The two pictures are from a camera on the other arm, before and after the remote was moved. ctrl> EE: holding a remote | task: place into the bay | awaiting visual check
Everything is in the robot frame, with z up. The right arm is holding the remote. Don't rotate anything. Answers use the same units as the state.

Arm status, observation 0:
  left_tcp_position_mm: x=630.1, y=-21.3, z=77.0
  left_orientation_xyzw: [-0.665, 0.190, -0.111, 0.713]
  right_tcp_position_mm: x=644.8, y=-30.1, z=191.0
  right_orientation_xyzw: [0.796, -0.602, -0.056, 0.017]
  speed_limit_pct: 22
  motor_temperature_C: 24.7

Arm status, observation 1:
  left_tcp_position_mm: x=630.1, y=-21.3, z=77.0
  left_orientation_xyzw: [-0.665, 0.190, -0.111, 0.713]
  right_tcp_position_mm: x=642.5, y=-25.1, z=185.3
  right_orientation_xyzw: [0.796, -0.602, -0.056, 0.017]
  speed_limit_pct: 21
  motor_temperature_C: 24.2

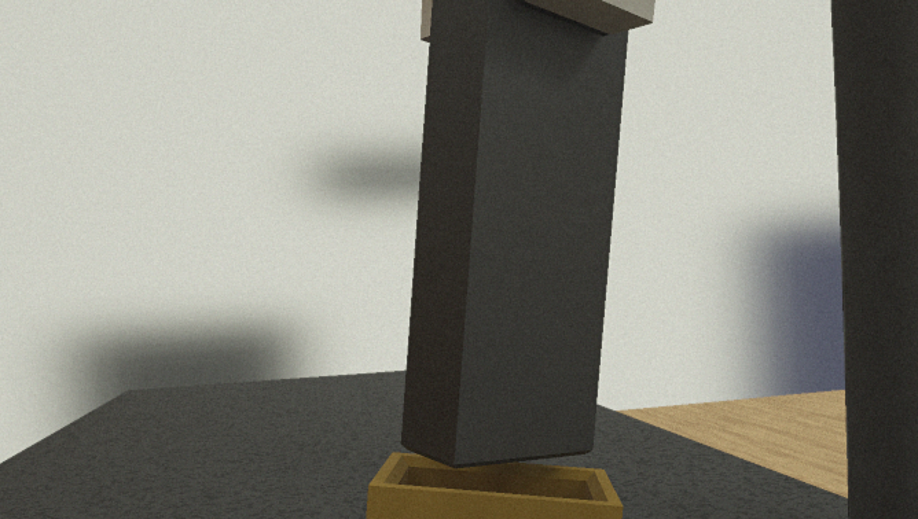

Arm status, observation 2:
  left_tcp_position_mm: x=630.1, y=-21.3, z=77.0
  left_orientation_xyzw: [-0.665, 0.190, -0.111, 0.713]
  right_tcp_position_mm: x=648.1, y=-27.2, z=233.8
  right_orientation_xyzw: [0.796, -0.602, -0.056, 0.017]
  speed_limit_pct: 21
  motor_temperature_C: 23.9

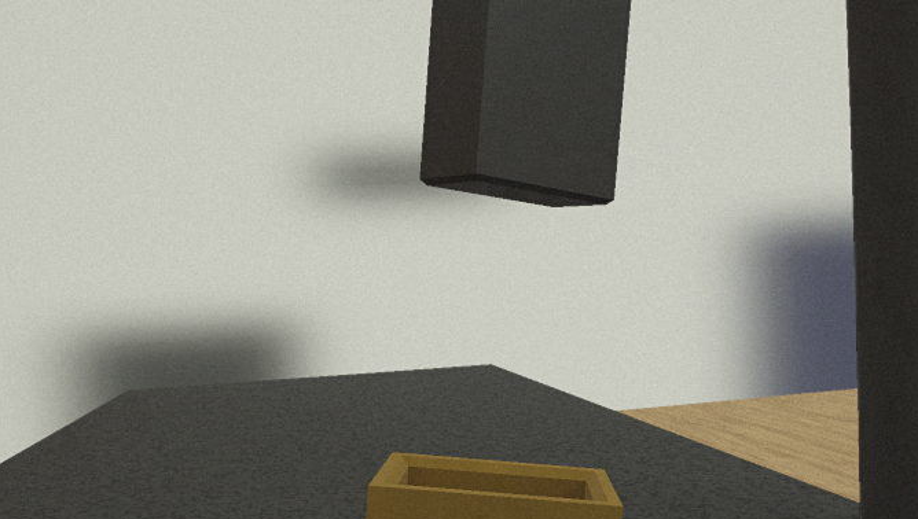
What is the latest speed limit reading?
21%
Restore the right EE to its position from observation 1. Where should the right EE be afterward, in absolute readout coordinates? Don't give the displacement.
x=642.5, y=-25.1, z=185.3
